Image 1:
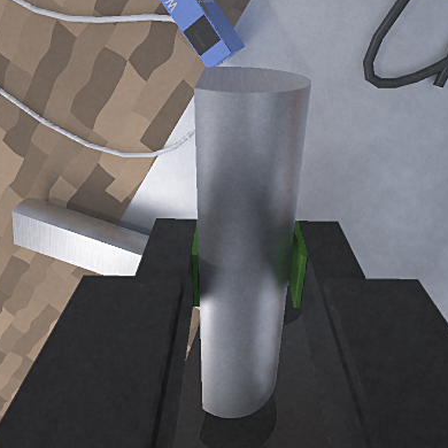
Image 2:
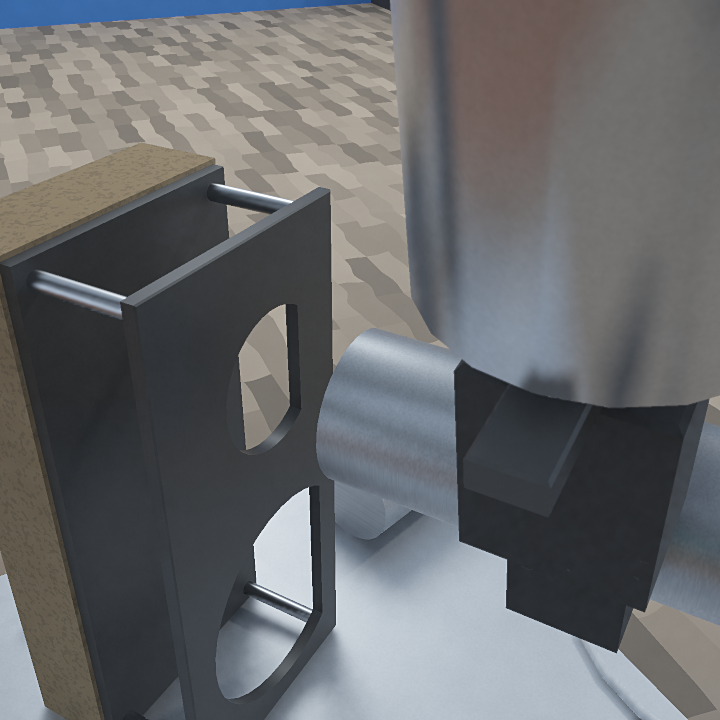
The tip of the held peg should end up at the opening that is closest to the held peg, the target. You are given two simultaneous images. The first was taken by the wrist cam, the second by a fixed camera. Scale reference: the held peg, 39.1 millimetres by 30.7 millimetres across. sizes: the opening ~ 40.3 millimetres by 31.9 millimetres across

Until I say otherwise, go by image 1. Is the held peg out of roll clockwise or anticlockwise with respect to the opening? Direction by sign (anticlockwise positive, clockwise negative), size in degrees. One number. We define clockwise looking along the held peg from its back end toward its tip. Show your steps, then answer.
Across its tip, its midline runs from (196, 369) to (266, 369)
Matched to the opening, that would run from (197, 362) to (266, 376)
So it's rolled about 12° anticlockwise
Answer: +12
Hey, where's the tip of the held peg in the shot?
(231, 369)
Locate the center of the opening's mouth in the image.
(234, 404)
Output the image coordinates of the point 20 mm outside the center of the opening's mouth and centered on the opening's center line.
(235, 376)
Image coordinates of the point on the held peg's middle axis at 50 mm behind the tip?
(234, 281)
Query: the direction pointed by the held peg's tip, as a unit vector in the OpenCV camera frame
[-0.03, 0.90, 0.43]
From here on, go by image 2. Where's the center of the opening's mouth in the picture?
(274, 380)
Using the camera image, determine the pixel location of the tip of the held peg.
(358, 404)
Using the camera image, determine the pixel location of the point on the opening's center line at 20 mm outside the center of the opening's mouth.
(341, 402)
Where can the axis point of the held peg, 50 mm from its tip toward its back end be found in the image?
(553, 468)
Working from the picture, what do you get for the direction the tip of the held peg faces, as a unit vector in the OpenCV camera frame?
[-0.87, -0.26, 0.42]
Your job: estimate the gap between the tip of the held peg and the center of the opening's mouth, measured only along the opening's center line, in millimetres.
23.8 mm
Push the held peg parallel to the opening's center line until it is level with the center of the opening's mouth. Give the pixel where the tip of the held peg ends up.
(278, 377)
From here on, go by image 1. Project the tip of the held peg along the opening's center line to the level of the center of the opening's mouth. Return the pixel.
(230, 403)
